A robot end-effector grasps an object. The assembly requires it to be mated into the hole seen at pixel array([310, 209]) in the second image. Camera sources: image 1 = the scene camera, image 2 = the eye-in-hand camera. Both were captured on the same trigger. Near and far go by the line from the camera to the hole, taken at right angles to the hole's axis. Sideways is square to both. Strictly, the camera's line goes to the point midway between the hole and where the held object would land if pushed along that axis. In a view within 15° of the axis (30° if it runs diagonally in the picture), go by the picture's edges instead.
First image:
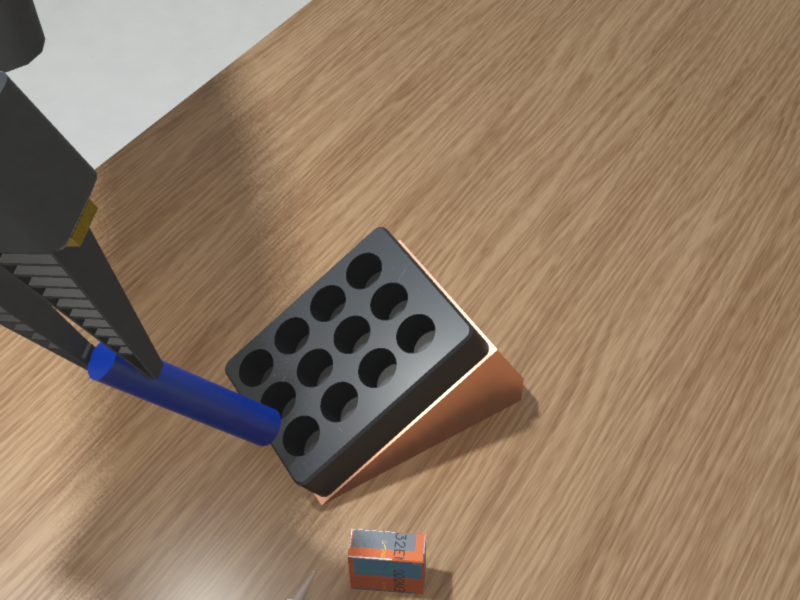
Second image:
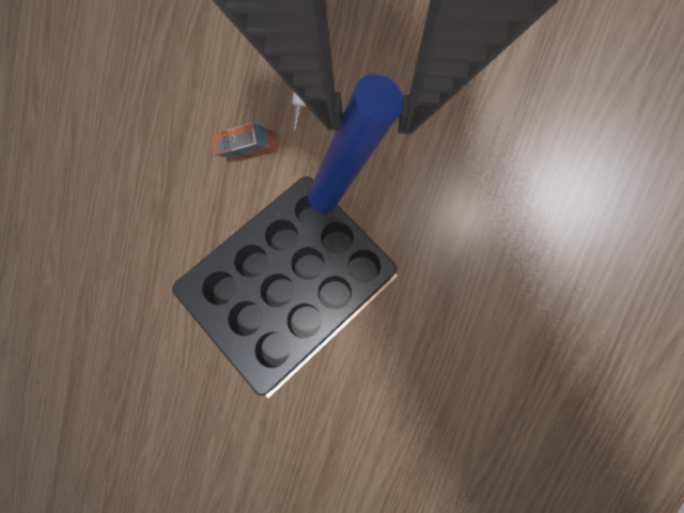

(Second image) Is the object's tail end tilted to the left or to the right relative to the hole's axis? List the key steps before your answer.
Tip at (323, 197)
50 mm back along its center line: (343, 161)
If it were straight, that would be at (320, 159)
The difference has a component of 23.2 px to the right
At about 1.95 px/mm, that's 23.2 / 1.95 = 11.9 mm
Its tail end leans asin(11.9 / 50) = 14° that way, so its tip points to the left
Answer: Right
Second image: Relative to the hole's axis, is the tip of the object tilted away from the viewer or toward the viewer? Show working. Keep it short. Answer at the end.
Tip at (323, 197)
50 mm back along its center line: (343, 161)
If it were straight, that would be at (320, 159)
The difference has a component of 3.3 px toward the viewer
At about 1.79 px/mm, that's 3.3 / 1.79 = 1.8 mm
Its tail end leans asin(1.8 / 50) = 2° that way, so its tip points away from the viewer
Answer: Away
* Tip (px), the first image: (266, 427)
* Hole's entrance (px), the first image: (301, 435)
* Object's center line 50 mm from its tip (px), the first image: (192, 396)
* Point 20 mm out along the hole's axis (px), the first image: (281, 423)
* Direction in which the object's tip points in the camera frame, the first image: [0.62, 0.38, 0.68]
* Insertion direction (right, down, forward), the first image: [0.42, 0.41, 0.81]
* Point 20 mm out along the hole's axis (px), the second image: (308, 198)
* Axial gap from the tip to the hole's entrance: 18.8 mm
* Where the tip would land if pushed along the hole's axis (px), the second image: (324, 208)
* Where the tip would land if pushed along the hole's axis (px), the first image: (285, 438)
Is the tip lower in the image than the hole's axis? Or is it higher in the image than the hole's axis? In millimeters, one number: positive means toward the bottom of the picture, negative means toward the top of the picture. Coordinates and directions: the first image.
+5.3
